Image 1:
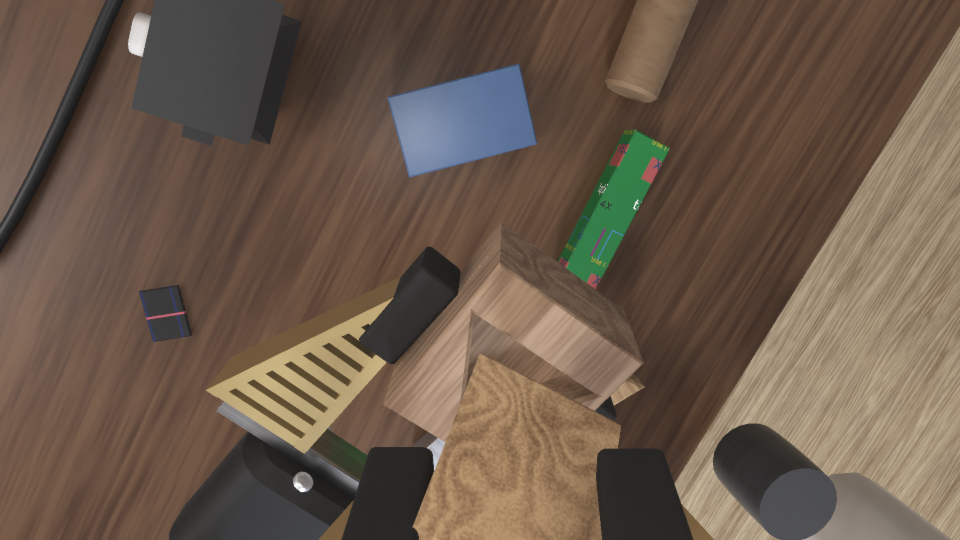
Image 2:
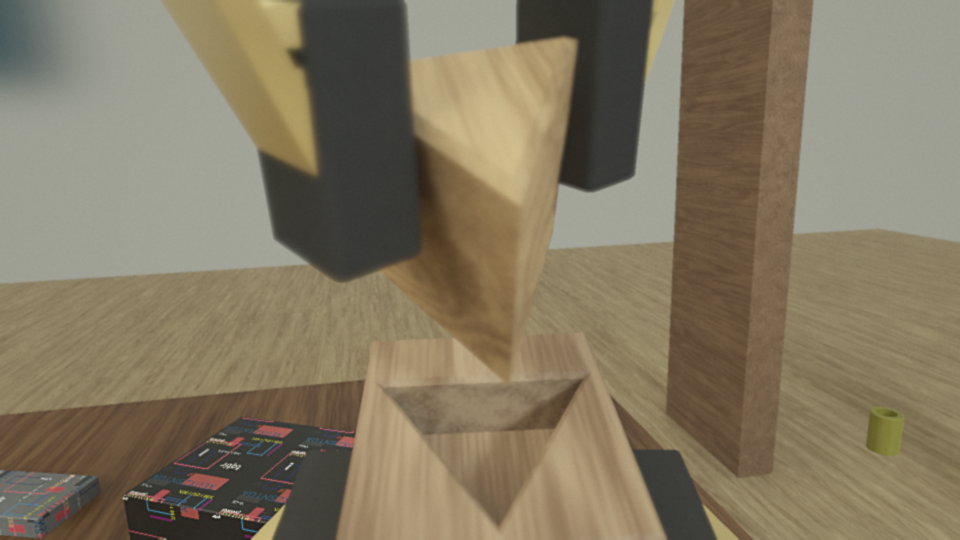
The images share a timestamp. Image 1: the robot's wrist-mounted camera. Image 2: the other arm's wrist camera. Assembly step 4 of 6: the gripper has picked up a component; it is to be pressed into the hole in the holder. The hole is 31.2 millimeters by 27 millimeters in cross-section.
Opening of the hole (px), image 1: (509,385)
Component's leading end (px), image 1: (532,404)
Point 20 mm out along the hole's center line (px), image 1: (509,450)
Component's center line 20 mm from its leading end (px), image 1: (503,507)
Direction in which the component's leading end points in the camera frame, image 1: [0.29, -0.65, 0.70]
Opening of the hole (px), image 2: (488,417)
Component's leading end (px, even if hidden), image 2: (478,293)
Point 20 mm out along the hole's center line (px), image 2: (487,293)
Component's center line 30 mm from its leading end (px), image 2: (475,116)
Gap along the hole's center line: 16 mm
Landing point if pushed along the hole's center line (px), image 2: (479,382)
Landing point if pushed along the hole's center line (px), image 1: (530,358)
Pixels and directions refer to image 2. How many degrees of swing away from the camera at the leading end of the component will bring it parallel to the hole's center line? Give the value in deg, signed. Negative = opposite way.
-23
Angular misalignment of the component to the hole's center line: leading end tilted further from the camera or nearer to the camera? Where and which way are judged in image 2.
Further
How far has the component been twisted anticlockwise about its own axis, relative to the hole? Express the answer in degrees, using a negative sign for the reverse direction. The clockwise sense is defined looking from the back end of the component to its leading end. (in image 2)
+11
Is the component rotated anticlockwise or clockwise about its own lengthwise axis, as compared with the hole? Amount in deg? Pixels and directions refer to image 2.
Anticlockwise, 11°
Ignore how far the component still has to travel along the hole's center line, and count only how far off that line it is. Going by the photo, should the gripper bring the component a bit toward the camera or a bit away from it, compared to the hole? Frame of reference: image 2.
A bit toward the camera, 8 mm.
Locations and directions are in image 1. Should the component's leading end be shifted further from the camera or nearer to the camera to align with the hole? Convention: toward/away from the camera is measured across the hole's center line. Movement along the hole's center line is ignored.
Further
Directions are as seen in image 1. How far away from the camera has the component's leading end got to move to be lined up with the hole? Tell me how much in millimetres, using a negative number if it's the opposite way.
+7
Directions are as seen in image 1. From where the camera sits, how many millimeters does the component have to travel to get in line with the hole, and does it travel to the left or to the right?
4 mm, to the left
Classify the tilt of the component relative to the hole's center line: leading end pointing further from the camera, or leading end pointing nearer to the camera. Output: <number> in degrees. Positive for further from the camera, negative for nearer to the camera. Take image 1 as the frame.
-18
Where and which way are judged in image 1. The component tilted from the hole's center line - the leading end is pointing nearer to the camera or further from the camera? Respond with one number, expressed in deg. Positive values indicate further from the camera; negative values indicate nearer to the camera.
-18
